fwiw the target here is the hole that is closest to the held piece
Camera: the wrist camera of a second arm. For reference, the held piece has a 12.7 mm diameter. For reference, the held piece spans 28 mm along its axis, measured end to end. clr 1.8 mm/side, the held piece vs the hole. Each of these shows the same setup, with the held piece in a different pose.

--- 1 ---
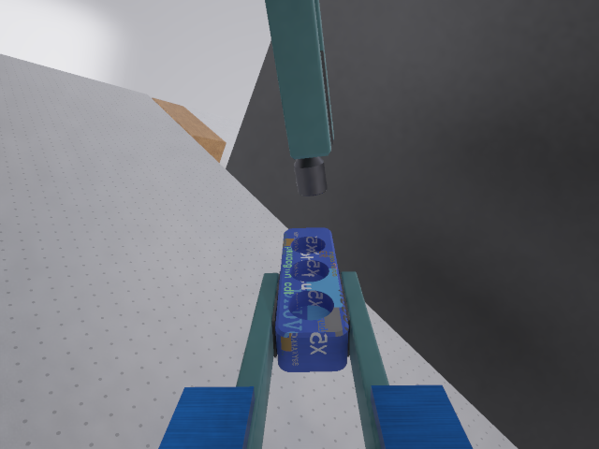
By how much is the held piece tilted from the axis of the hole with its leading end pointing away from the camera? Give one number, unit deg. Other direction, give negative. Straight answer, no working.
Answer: -0.7

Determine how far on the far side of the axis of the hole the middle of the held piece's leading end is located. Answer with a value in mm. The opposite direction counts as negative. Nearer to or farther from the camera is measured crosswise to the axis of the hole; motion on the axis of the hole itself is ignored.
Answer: 0
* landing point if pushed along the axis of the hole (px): [313, 245]

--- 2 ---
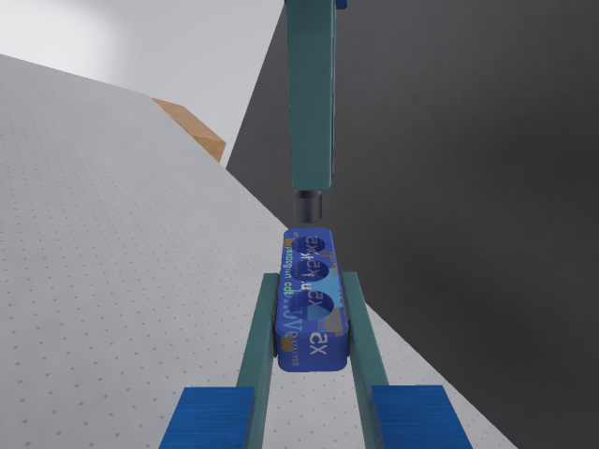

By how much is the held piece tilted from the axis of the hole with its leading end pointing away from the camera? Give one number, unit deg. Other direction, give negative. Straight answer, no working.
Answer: 2.4

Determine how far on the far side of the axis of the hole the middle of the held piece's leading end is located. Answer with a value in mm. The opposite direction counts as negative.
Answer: 4
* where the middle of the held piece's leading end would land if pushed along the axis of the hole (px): [308, 240]

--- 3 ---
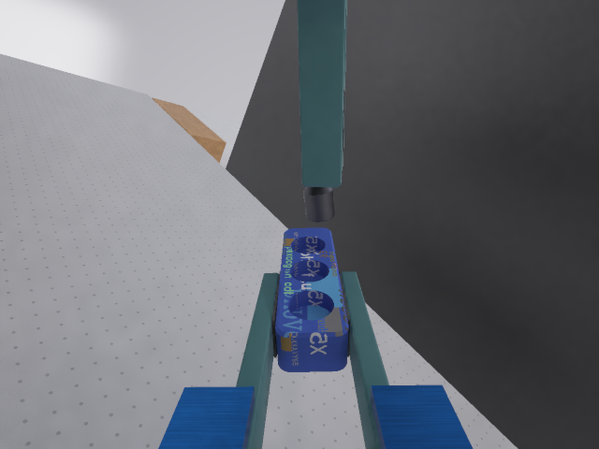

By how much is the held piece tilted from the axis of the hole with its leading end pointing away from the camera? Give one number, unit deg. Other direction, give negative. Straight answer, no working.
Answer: -1.8

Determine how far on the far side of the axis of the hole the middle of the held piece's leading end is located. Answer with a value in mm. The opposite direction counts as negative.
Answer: -1
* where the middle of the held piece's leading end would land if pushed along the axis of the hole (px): [320, 245]

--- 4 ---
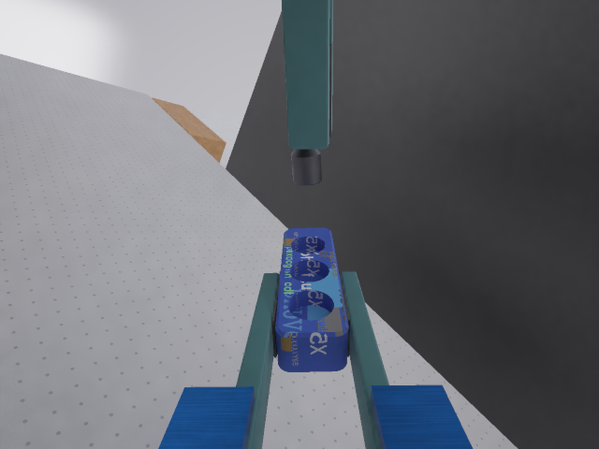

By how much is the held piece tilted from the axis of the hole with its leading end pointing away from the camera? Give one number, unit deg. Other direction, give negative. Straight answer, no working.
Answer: -0.7

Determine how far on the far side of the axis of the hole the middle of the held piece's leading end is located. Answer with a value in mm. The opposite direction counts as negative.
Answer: 5
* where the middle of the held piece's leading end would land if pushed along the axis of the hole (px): [308, 239]

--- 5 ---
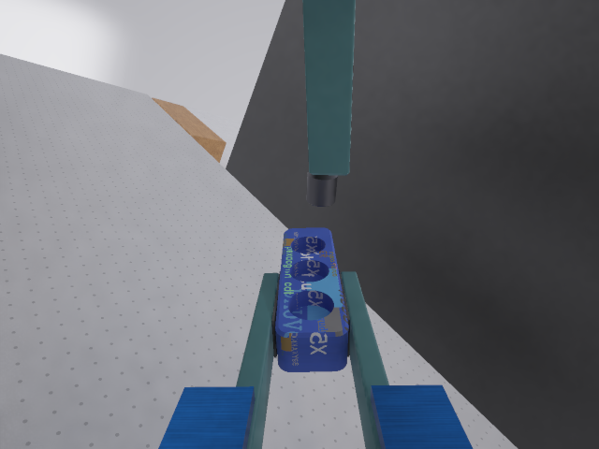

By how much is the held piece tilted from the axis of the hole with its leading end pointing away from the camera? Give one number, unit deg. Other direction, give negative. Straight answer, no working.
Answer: 3.6

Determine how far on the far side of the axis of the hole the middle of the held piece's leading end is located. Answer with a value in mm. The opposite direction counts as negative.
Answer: -1
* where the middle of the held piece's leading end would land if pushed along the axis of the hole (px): [320, 245]

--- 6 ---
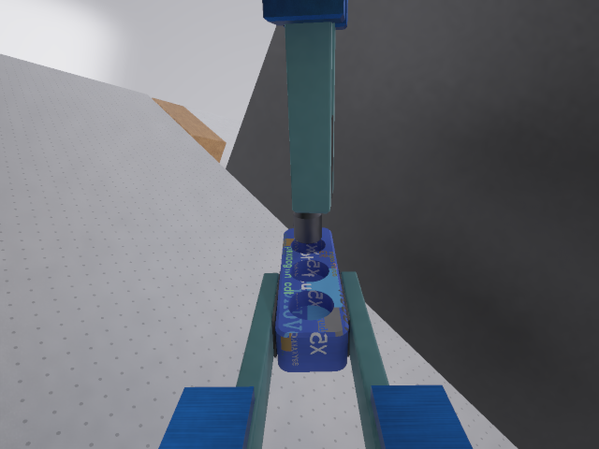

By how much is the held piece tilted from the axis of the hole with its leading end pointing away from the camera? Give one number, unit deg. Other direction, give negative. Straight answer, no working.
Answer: 0.0

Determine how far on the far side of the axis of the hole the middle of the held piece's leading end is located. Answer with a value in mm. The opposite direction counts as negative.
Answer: 0
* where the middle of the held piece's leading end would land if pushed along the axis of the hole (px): [308, 244]

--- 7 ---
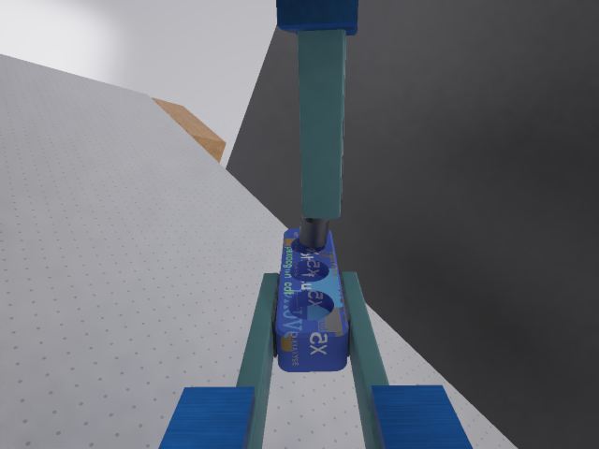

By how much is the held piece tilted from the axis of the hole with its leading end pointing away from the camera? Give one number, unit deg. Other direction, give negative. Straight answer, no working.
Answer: 0.7

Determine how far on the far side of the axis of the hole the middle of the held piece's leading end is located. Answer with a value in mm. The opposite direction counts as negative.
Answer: 0
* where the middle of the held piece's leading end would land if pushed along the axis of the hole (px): [312, 245]

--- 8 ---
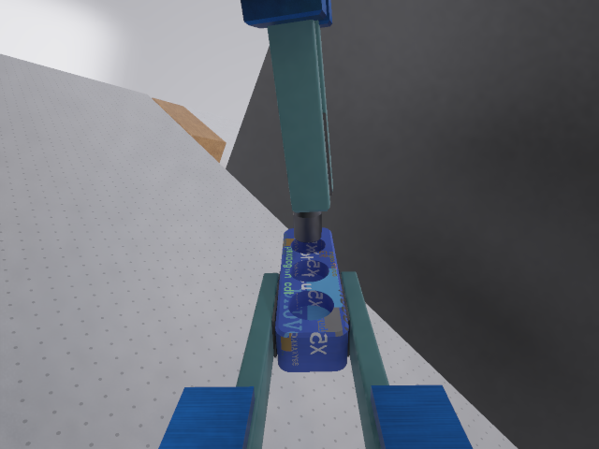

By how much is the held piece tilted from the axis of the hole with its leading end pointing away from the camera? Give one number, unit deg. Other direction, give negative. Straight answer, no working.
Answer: 0.0

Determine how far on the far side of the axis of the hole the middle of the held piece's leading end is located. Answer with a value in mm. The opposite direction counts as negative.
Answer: 0
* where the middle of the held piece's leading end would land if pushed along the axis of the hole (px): [308, 244]
